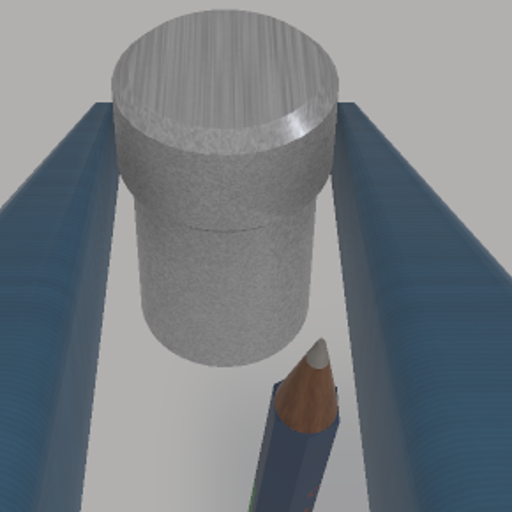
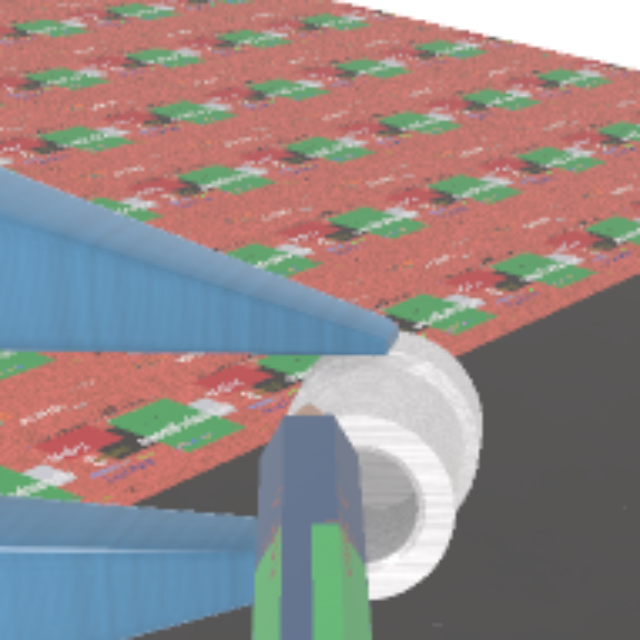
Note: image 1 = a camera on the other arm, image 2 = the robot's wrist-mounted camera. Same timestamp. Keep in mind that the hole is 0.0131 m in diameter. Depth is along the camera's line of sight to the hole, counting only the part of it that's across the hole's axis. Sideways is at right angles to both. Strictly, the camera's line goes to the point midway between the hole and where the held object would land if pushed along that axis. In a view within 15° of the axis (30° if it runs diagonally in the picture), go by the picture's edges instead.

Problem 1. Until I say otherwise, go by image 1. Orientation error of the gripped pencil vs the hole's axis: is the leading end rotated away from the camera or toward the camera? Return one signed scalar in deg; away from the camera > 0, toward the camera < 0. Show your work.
Leading end at (321, 341)
30 mm back along its center line: (294, 450)
If it were straight, that would be at (310, 476)
The difference has a component of 23.0 px away from the camera
At about 6.4 px/mm, that's 23.0 / 6.4 = 3.6 mm
Its back end leans asin(3.6 / 30) = 7° that way, so its leading end points toward the camera
Final answer: -7
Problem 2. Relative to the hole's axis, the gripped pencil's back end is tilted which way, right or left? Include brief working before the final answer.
Leading end at (321, 341)
30 mm back along its center line: (294, 450)
If it were straight, that would be at (310, 476)
The difference has a component of 16.2 px left
At about 7.0 px/mm, that's 16.2 / 7.0 = 2.3 mm
Its back end leans asin(2.3 / 30) = 4° that way, so its leading end points right
Final answer: left
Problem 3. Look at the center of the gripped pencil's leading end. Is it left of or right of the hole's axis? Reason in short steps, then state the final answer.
Leading end at (321, 341), hole at (225, 296)
Gap along the axis ≈ 2.1 mm
Pushed straight in, it lands at (322, 331)
Its miss has a component of 98.9 px right
Scale that way ≈ 7.96 px/mm
Offset = 98.9 / 7.96 = 12.4 mm
Final answer: right
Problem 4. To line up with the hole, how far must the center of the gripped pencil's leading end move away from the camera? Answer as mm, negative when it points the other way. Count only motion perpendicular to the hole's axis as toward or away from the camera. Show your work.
Image 1: leading end at (321, 341), hole at (225, 296)
Image 2: leading end at (308, 406), hole at (359, 510)
Let g be the gap along the axis, d the offset away from image 1's camera, and s the offset to the right in image 1
s ≈ 12.4 mm
In image 1 it looks 5.5 mm out along the axis: 0.64 g - 0.77 d + 0.05 s = 5.5
In image 2 it looks -8.8 mm across the axis (right is positive): 0.93 d - 0.37 s = -8.8
Solving: g = 2.2 mm, d = -4.5 mm
Final answer: 4.5
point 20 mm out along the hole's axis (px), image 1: (225, 391)
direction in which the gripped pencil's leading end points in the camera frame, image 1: [0.07, -0.72, -0.69]
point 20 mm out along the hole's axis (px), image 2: (340, 568)
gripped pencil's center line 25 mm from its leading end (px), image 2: (309, 489)
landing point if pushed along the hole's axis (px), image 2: (311, 402)
